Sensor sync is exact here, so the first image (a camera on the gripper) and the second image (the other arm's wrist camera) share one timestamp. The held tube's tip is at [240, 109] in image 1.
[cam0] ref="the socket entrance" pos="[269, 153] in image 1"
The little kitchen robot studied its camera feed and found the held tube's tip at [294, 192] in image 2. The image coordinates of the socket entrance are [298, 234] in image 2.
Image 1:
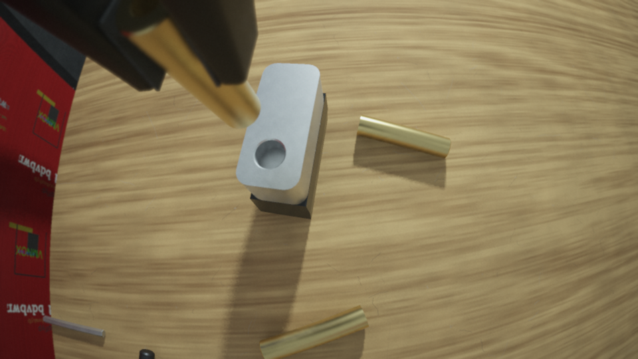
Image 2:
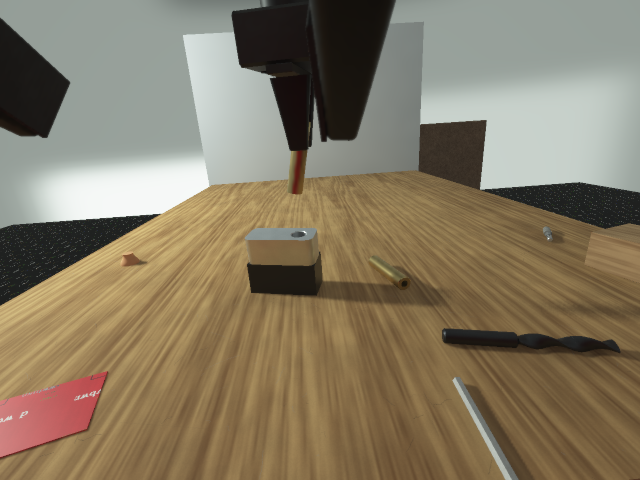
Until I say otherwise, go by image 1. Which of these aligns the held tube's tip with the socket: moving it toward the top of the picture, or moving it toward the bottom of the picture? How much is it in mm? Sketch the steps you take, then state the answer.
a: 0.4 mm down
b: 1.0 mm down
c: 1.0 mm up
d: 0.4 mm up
Tip at [240, 109], socket at [269, 153]
Gap along the axis ≈ 45.3 mm
Pushed straight in, it lands at [269, 155]
Its miss has a component of 1.9 px toward the bottom of the picture
Scale that way ≈ 1.85 px/mm
Offset = 1.9 / 1.85 = 1.0 mm
Answer: c
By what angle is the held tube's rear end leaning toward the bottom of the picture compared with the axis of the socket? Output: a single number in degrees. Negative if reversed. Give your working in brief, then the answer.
Tip at [240, 109]
50 mm back along its center line: [182, 42]
If it were straight, that would be at [184, 11]
The difference has a component of 31.8 px toward the bottom of the picture
At about 3.0 px/mm, that's 31.8 / 3.0 = 10.6 mm
Its rear end leans asin(10.6 / 50) = 12° that way, so its tip points toward the top of the picture
Answer: 12
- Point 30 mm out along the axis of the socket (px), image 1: [252, 125]
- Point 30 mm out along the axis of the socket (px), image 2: [295, 207]
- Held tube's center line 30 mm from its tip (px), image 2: [298, 161]
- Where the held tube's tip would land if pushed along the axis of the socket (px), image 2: [299, 234]
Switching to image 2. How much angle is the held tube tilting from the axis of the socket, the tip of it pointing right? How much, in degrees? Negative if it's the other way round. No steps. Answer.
-12
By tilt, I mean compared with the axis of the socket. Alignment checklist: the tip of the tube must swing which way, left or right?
right
